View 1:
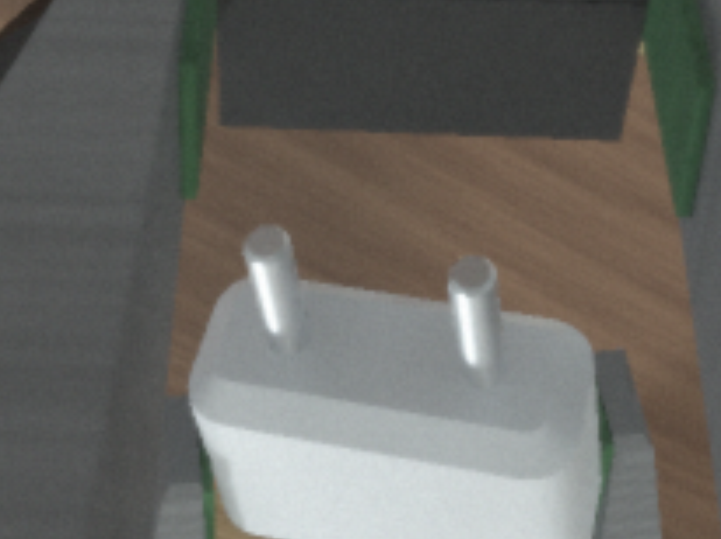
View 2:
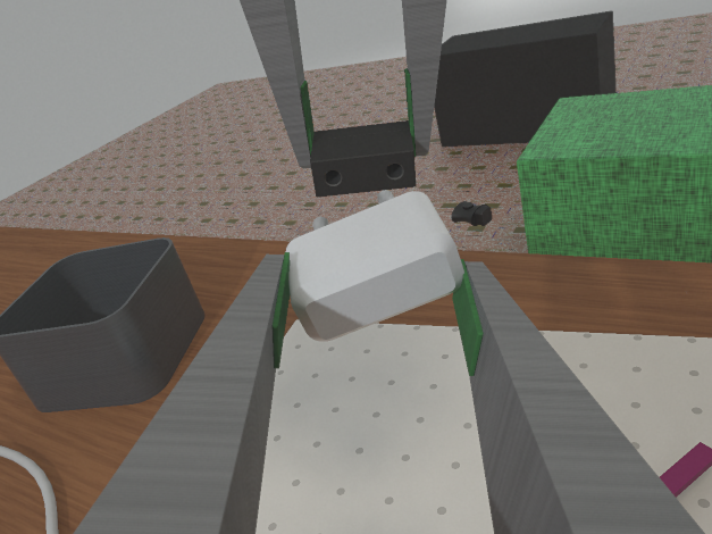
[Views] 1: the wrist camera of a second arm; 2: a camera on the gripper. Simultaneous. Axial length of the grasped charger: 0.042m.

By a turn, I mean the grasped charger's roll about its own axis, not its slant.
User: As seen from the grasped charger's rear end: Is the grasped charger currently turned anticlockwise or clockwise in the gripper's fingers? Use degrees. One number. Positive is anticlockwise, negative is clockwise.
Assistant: 23
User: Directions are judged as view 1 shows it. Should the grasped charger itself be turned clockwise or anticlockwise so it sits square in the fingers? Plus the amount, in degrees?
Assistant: 23 degrees anticlockwise
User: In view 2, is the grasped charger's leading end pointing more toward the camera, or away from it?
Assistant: Away
